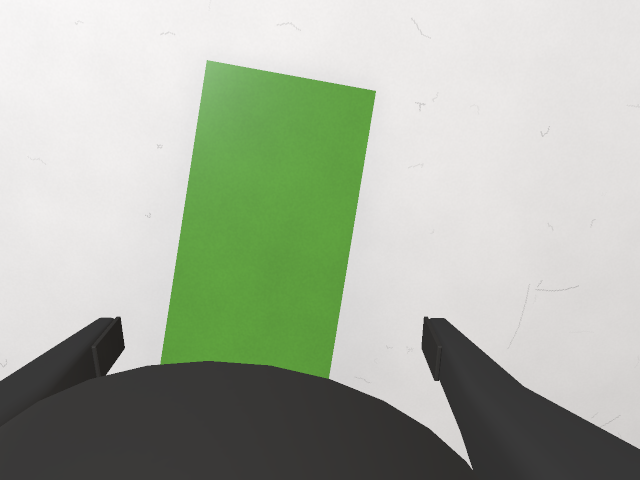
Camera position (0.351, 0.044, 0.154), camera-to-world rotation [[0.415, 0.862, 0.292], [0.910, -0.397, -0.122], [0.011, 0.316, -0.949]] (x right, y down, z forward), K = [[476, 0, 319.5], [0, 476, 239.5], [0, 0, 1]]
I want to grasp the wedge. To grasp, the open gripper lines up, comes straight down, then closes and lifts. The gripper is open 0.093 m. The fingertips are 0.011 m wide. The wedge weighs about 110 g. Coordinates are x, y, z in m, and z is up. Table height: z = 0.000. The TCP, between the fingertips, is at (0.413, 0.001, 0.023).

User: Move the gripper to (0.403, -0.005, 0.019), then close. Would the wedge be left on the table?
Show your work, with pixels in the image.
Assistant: Open fingertips: (95, 308) and (391, 309)
Their height above the table: 0.019 m
Way in: clear.
The fingers overlap it by 0.008 m from their tips.
Width at the pads: 0.053 m
Once gripped, the pads press on it about 10° from head-on.
Weight: about 110 g
Center of mass: (256, 315), 0.005 m horizontally from the middle of where it's gripped
The pads can hold that.
Answer: No
